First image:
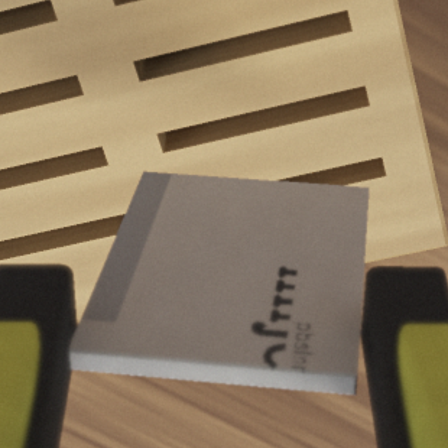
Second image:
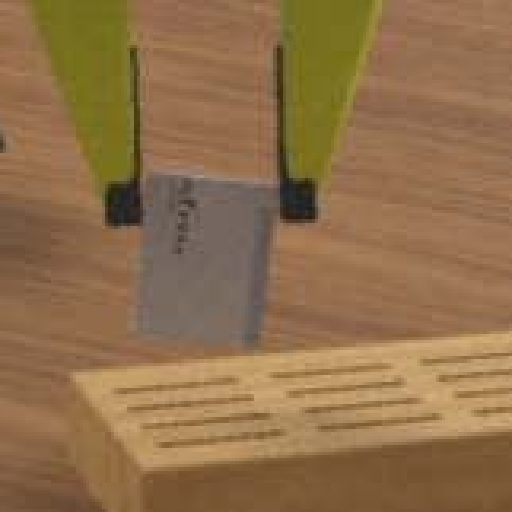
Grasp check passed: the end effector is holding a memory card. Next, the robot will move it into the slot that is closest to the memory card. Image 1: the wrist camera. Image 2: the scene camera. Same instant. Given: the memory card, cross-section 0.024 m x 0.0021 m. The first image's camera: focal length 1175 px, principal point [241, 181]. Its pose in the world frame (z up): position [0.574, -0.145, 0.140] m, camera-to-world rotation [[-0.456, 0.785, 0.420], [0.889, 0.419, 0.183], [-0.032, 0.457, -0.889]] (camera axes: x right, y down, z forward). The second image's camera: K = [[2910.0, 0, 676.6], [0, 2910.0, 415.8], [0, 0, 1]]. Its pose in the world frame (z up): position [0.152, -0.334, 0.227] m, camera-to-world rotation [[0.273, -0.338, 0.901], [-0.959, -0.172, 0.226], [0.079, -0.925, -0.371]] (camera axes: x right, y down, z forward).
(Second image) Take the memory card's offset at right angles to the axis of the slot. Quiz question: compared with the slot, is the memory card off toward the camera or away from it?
Away from it
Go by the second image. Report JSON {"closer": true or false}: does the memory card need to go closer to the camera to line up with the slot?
{"closer": true}
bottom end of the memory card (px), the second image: [194, 340]
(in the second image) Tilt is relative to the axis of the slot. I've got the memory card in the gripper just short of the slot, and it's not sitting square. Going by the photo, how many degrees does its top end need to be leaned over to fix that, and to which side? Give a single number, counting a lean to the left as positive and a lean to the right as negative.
5°
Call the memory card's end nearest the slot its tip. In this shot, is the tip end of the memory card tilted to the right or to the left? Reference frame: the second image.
It's tilted to the left.
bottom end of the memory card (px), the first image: [255, 187]
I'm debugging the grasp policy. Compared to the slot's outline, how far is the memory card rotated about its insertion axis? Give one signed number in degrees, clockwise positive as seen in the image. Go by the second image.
16°
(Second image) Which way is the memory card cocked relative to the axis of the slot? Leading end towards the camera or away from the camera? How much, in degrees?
towards, 2°
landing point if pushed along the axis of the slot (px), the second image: [193, 398]
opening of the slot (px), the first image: [262, 119]
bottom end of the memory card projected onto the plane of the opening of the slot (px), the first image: [257, 139]
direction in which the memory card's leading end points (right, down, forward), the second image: [-0.17, 0.93, 0.33]
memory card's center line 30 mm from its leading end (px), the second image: [212, 188]
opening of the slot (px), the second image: [191, 403]
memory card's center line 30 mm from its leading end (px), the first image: [214, 358]
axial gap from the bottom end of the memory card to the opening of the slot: 11.8 mm
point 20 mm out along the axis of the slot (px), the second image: [193, 304]
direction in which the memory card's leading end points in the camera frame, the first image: [0.13, -0.47, 0.87]
